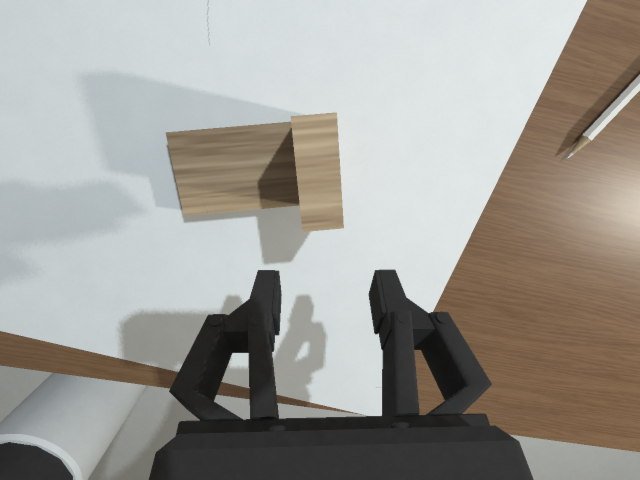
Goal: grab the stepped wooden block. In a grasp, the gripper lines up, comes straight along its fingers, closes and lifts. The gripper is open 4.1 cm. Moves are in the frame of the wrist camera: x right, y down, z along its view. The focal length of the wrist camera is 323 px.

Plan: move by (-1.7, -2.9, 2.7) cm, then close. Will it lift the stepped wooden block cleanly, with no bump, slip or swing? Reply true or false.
false

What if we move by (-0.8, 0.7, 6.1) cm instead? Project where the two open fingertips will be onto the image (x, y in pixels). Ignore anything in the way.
(279, 281) and (343, 281)

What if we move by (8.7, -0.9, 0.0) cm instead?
(474, 262) and (562, 261)

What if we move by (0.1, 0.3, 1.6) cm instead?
(287, 283) and (368, 283)

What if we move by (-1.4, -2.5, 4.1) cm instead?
(265, 230) and (336, 230)
